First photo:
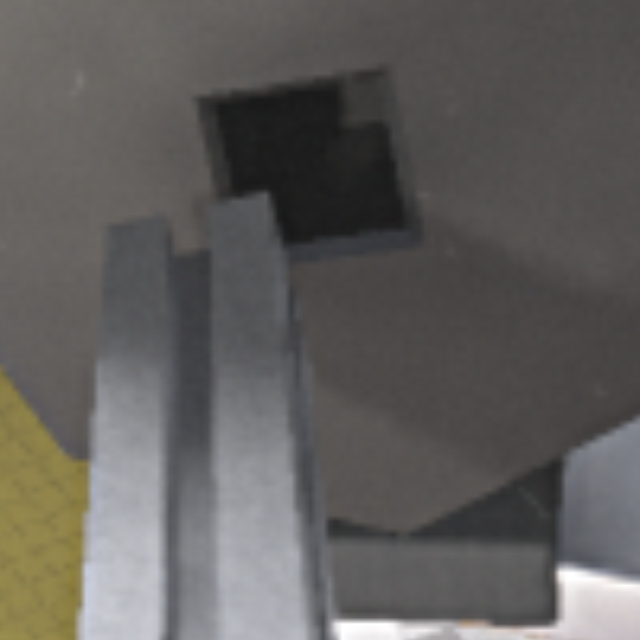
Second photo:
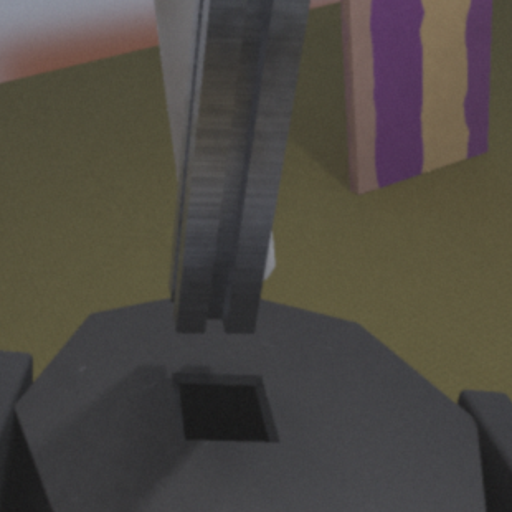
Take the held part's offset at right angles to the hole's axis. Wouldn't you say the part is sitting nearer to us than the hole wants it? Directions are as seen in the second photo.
No
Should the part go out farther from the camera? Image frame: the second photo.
No
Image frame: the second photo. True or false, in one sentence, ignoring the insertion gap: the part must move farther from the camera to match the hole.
False, it must not move farther from the camera.
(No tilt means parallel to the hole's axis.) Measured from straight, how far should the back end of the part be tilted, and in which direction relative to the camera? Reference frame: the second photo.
4°, away from the camera
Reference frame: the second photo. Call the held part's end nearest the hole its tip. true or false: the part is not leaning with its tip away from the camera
false
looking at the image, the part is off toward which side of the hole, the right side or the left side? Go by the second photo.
the left side
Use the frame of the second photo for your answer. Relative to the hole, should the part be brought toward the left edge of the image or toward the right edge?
It should be brought toward the right edge.
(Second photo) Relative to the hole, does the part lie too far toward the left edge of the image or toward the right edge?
It lies too far toward the left edge.
